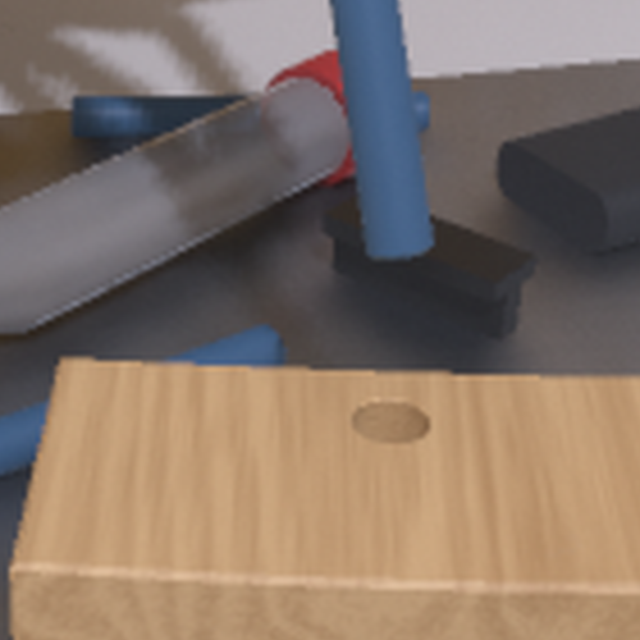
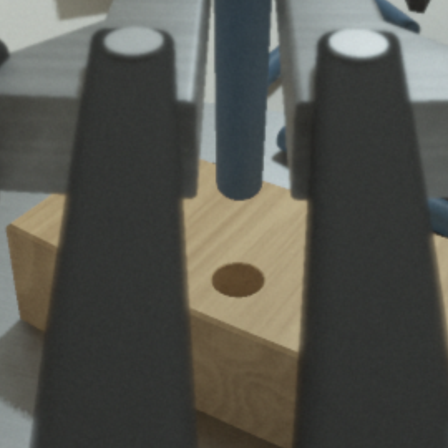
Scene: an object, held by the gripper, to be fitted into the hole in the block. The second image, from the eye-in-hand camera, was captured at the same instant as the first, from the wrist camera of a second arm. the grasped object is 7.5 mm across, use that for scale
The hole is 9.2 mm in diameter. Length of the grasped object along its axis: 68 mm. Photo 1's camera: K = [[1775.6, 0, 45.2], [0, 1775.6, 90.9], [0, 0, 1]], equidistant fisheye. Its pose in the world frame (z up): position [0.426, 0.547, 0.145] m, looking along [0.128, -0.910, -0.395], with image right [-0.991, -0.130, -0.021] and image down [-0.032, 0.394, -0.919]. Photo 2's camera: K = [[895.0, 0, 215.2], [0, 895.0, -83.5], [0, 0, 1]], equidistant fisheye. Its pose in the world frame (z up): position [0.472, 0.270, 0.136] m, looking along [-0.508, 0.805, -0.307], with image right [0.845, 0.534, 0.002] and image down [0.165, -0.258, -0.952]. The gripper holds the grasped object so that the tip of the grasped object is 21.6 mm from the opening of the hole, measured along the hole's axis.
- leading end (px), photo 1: (400, 253)
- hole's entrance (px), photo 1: (390, 420)
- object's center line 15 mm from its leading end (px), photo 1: (382, 119)
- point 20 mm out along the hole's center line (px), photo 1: (403, 270)
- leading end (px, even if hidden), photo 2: (239, 183)
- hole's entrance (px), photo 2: (237, 279)
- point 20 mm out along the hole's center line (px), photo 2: (239, 188)
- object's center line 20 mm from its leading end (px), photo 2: (240, 106)
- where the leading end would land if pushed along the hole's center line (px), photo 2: (237, 282)
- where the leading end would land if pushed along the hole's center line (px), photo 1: (386, 416)

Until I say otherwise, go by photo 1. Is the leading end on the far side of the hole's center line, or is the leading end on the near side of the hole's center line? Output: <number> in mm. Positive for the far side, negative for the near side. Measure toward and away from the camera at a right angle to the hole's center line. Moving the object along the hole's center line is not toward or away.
0.8

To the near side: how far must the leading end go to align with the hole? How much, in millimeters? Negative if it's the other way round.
0.8

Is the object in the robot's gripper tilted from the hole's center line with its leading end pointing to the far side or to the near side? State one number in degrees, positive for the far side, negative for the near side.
-17.2

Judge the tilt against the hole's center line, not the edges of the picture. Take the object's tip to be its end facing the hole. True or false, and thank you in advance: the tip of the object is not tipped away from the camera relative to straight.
True

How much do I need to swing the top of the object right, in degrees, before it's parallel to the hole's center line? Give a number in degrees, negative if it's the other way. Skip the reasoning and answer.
12.0

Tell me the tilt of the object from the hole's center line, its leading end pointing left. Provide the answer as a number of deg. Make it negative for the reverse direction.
-12.0
